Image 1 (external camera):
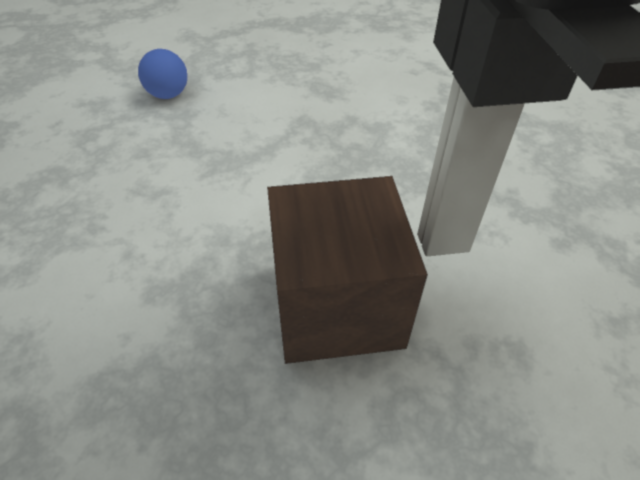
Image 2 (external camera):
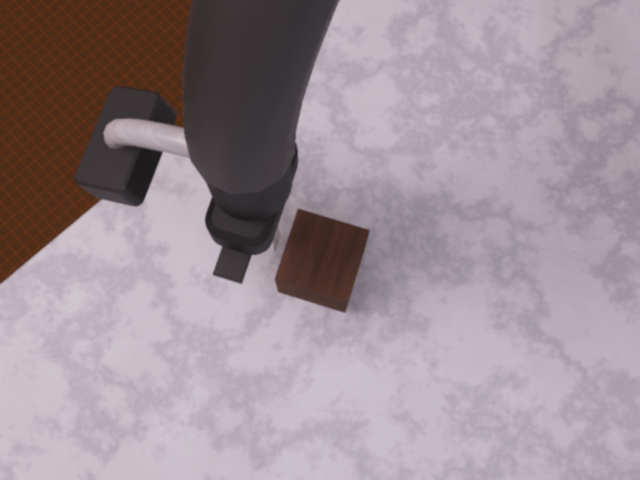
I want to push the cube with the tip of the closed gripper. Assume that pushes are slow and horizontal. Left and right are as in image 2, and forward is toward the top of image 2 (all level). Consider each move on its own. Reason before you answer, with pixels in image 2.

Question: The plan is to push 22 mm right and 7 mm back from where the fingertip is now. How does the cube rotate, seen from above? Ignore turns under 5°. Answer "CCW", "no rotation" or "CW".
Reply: Center of mass: (322, 262)
Path: (265, 240) to (297, 250)
Looking along the push, its line passes 1 mm left of the center of mass.
That leaves almost no lever to turn it.
Answer: no rotation

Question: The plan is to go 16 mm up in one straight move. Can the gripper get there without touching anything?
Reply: Path of the gripper's tip: (265, 240) to (264, 234)
Height above the table: 36 mm to 52 mm
Nothing is in the way.
Answer: Yes

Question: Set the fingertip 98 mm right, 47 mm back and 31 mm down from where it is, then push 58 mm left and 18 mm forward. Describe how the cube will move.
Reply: Center of mass: (322, 262)
Path: (403, 314) to (323, 289)
Looking along the push, its line passes 15 mm left of the center of mass.
Pushing on the left turns it clockwise.
Answer: It slides, and turns clockwise by about 25° (seen from above).
